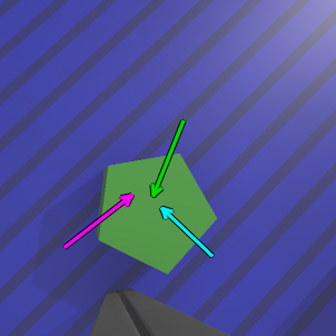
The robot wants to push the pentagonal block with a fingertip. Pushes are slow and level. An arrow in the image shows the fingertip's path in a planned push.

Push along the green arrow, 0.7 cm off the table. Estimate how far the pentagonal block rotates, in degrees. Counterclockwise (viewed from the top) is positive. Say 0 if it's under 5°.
0
